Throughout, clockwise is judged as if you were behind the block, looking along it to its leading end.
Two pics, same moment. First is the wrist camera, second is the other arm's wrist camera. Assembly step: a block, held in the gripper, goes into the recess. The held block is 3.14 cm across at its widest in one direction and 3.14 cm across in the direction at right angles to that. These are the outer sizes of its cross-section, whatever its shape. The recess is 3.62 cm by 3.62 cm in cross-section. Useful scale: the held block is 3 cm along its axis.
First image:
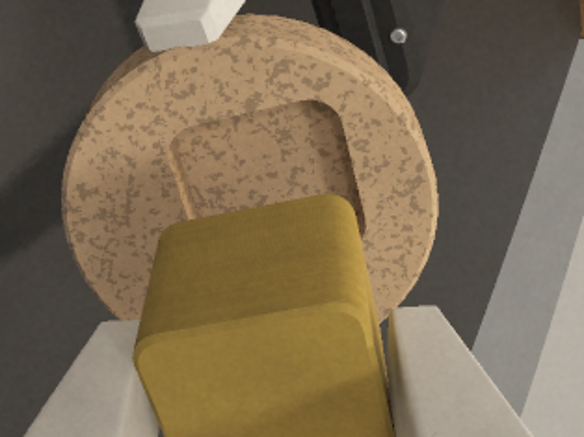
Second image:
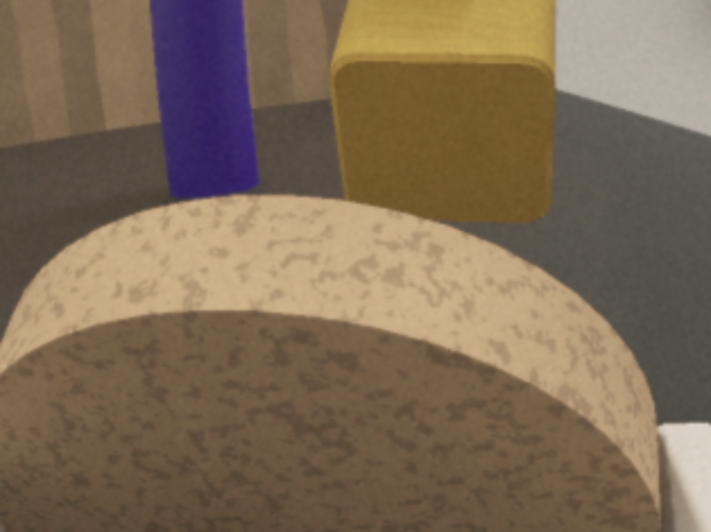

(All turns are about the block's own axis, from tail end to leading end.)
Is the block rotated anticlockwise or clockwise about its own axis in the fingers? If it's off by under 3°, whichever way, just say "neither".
anticlockwise
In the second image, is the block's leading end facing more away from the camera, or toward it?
toward
